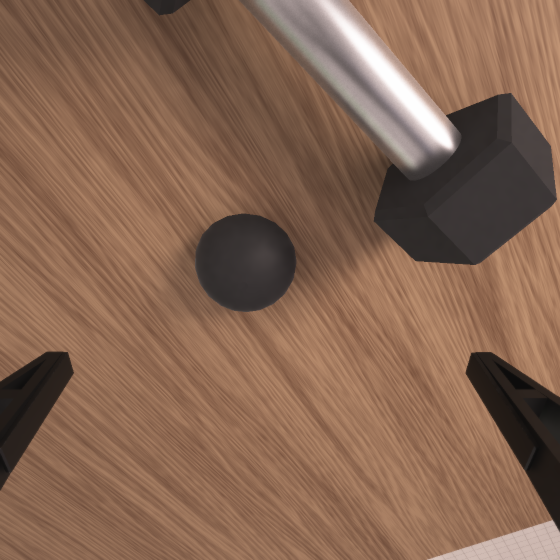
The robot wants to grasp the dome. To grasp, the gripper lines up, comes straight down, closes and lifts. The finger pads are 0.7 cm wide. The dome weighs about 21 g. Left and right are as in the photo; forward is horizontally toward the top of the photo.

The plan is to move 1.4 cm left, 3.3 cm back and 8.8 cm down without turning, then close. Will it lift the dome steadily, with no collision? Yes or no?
No
